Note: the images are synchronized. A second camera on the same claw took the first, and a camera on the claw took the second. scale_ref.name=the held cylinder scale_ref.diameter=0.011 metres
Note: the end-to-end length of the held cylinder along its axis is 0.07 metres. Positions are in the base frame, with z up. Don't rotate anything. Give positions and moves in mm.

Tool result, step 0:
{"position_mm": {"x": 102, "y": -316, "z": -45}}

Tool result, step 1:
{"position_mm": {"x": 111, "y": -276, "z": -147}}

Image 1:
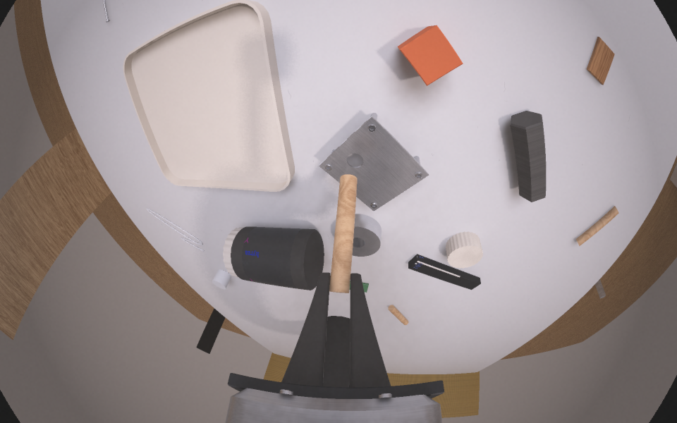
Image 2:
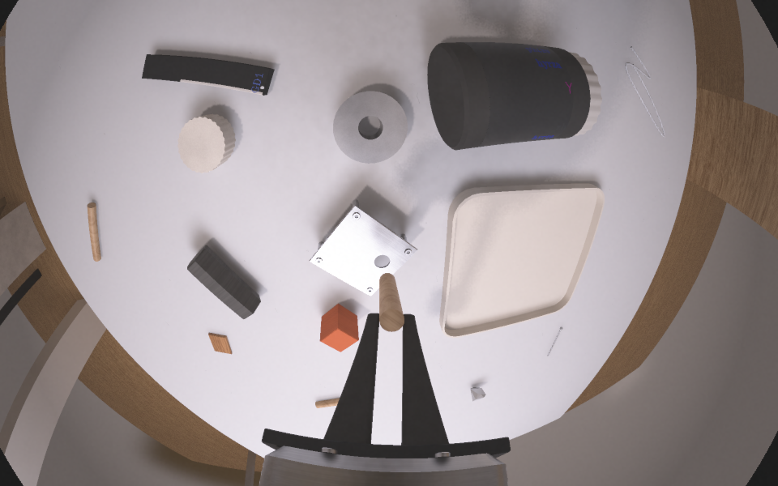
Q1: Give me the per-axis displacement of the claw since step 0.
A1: {"x": 9, "y": 40, "z": -102}

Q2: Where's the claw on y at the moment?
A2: -276 mm

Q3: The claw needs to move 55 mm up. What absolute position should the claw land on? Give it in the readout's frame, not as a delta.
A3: {"x": 111, "y": -276, "z": -92}

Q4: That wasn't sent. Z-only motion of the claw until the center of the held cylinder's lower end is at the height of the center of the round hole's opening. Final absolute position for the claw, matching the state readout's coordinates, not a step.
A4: {"x": 111, "y": -276, "z": -170}
